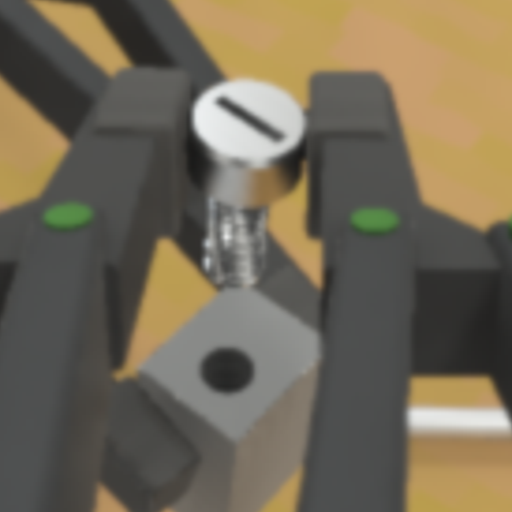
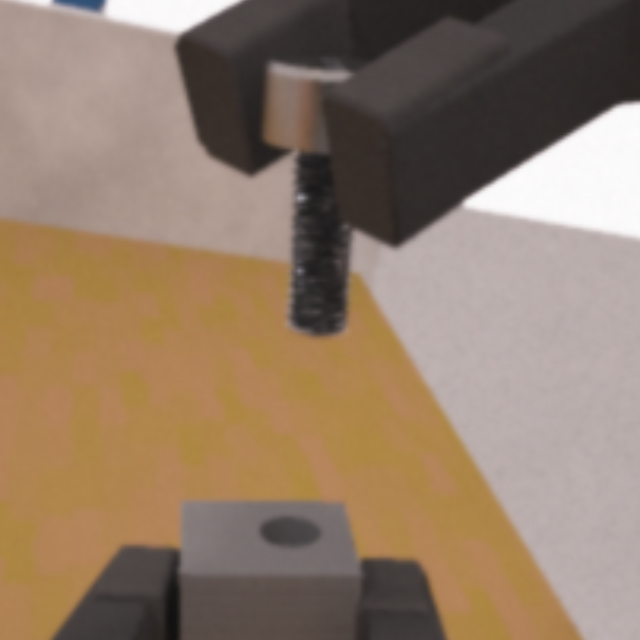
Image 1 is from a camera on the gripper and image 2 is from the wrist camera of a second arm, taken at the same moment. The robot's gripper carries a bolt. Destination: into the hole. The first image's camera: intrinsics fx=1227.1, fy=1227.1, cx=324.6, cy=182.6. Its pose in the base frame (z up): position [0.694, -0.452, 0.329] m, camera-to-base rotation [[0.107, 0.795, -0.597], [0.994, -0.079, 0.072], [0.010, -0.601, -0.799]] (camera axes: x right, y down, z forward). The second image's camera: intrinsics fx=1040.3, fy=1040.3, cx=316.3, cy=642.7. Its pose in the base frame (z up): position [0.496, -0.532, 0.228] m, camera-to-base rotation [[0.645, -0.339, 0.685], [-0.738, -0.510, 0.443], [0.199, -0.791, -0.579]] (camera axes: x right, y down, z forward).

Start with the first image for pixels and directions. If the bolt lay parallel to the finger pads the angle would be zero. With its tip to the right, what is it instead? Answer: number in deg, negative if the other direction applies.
-6
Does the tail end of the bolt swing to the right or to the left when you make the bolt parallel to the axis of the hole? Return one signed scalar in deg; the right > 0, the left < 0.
0
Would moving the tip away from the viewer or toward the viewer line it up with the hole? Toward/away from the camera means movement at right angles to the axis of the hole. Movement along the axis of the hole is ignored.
Away
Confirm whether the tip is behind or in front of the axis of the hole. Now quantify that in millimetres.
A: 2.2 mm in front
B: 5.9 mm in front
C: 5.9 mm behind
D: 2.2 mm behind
A
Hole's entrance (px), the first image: (227, 370)
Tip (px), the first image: (234, 267)
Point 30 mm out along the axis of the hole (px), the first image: (240, 251)
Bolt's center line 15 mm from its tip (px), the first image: (241, 196)
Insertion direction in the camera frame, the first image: [-0.12, 0.67, 0.73]
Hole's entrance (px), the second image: (290, 531)
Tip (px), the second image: (316, 327)
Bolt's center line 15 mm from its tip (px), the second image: (324, 202)
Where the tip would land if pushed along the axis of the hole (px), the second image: (304, 529)
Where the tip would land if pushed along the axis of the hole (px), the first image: (222, 381)
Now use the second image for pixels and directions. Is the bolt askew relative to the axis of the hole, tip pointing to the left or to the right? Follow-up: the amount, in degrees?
0 degrees
